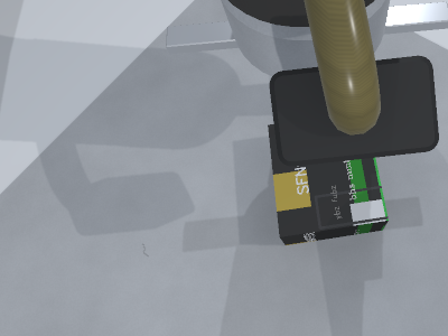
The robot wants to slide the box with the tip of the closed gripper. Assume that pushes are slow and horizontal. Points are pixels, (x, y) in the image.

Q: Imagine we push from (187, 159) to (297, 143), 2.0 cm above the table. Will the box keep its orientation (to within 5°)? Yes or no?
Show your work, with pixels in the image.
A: In the image, it goes mostly right.
The center of mass is at (325, 178).
The push's line passes above the center of mass.
Pushing right, above the center of mass, turns it clockwise.
Answer: No
